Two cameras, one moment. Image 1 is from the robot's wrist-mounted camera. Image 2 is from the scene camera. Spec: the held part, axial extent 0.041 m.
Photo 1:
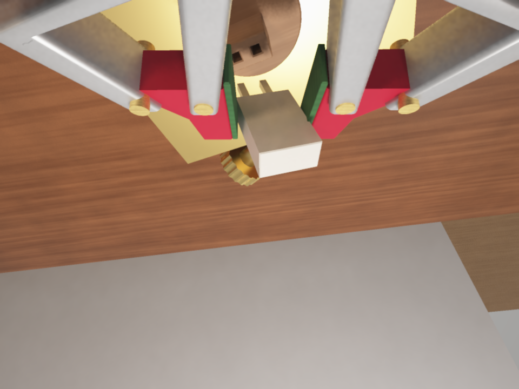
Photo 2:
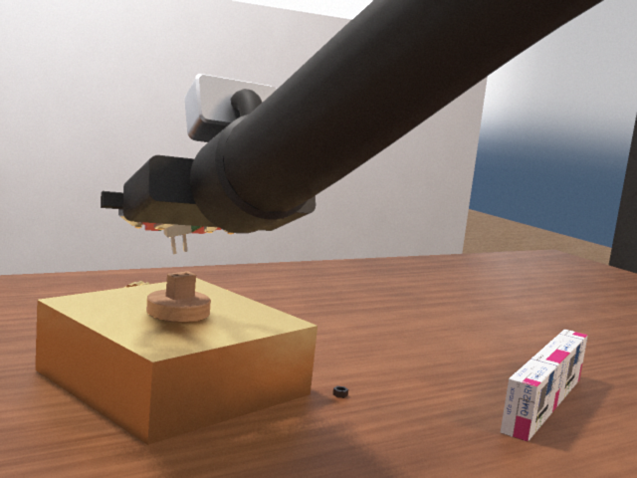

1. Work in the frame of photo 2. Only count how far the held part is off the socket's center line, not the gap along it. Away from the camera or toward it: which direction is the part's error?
Away from the camera.
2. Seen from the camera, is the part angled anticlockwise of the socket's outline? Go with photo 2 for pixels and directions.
No
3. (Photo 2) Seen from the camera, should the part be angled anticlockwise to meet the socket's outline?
Yes
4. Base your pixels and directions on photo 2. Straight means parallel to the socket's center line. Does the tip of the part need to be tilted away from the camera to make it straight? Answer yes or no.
no
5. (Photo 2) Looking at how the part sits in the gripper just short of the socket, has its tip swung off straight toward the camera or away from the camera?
Its tip has swung 7° away from the camera.
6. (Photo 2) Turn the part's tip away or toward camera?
toward
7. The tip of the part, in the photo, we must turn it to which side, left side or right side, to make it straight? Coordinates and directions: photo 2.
left
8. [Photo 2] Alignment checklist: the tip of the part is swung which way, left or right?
right
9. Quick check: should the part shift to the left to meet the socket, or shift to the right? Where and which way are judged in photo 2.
It should shift to the right.
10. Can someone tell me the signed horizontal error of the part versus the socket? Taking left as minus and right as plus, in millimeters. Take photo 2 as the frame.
-2 mm
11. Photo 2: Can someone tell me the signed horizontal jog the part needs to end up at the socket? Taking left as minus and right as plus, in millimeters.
+2 mm
